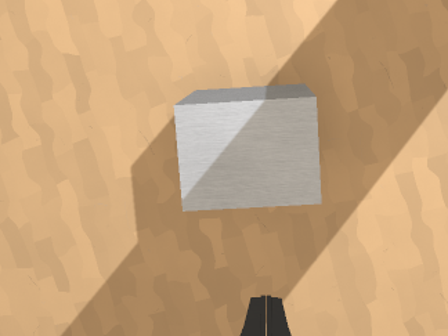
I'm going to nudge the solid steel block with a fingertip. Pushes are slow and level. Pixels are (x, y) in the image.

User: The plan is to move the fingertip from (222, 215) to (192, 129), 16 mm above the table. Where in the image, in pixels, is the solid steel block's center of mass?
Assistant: (250, 140)

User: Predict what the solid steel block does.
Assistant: It slides, and turns clockwise by about 45° (seen from above).
